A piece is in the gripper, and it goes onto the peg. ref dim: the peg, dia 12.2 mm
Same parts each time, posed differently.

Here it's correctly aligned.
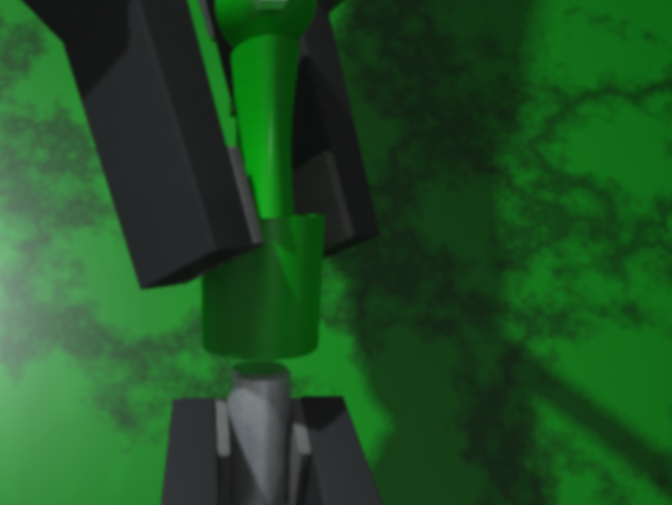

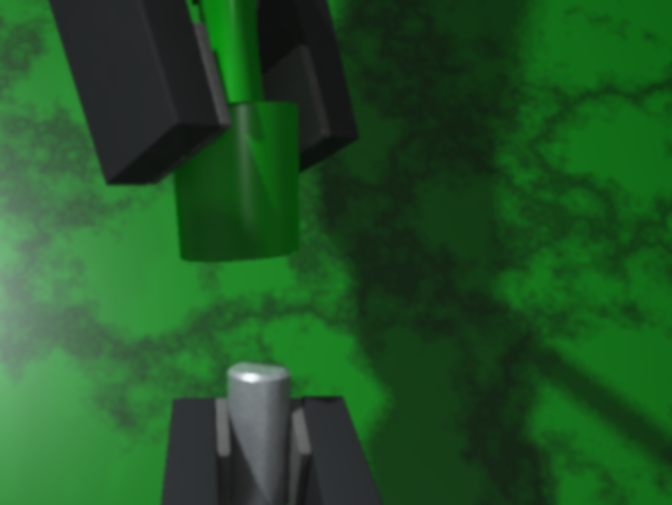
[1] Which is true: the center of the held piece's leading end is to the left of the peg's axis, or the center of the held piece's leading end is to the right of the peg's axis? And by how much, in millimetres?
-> left, 3.9 mm
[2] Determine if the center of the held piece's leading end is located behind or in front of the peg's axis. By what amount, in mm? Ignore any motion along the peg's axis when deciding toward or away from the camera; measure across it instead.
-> behind, 1.0 mm
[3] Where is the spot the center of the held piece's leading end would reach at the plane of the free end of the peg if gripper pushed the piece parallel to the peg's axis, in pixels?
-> x=239, y=366
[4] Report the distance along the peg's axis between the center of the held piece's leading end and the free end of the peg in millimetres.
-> 21.0 mm

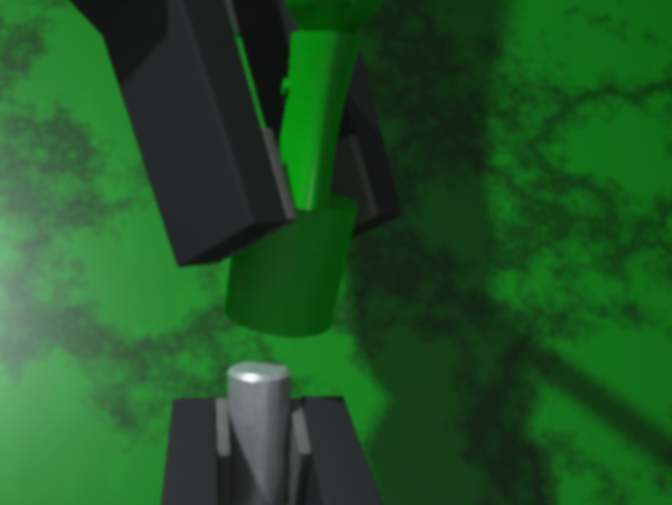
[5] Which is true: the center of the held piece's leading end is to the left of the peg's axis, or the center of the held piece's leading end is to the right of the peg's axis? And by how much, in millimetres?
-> right, 3.3 mm
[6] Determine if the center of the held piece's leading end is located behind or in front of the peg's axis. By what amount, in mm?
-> behind, 10.2 mm
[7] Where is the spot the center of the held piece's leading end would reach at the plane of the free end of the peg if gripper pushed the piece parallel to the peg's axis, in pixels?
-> x=276, y=355
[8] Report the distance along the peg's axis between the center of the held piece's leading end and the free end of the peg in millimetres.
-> 7.9 mm

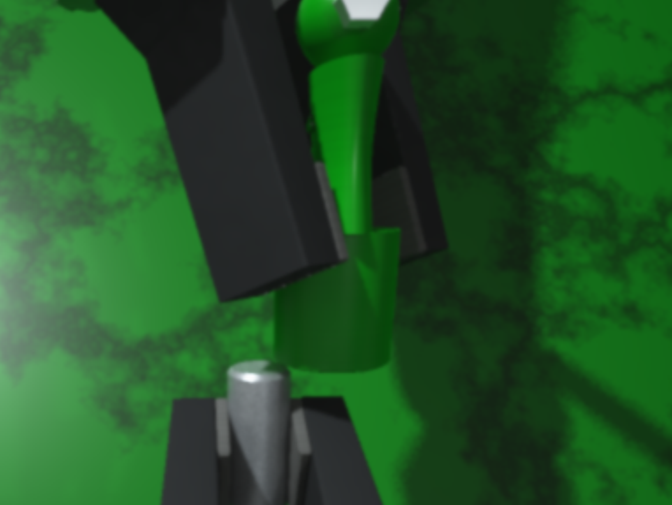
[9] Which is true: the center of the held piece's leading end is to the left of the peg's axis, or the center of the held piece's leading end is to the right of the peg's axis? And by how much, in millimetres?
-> right, 13.3 mm
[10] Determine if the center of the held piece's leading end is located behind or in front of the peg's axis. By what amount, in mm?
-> behind, 2.6 mm
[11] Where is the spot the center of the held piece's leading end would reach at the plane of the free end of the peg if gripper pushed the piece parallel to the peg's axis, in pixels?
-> x=329, y=365
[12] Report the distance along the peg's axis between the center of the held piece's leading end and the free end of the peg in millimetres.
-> 1.5 mm

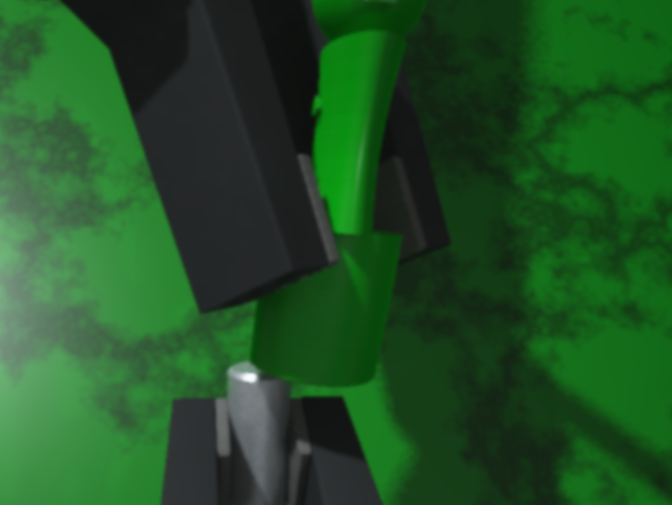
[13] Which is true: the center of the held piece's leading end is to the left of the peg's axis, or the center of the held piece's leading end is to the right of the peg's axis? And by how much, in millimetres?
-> right, 9.3 mm
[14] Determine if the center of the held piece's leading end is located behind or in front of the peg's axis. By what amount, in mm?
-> in front, 8.4 mm
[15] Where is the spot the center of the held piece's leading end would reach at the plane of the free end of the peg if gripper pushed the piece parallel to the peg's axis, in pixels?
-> x=310, y=380
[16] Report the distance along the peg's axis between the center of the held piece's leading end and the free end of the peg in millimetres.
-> 2.4 mm

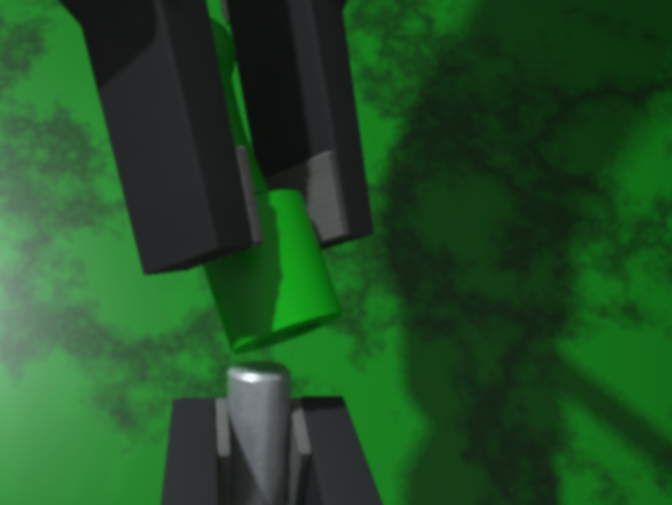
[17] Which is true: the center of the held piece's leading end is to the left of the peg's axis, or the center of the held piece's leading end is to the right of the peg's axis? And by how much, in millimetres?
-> right, 5.0 mm
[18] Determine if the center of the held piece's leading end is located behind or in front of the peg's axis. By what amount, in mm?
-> behind, 1.2 mm
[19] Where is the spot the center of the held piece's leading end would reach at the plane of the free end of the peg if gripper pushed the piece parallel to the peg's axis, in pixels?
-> x=285, y=366
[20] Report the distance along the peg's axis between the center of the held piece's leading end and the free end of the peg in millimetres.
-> 6.1 mm
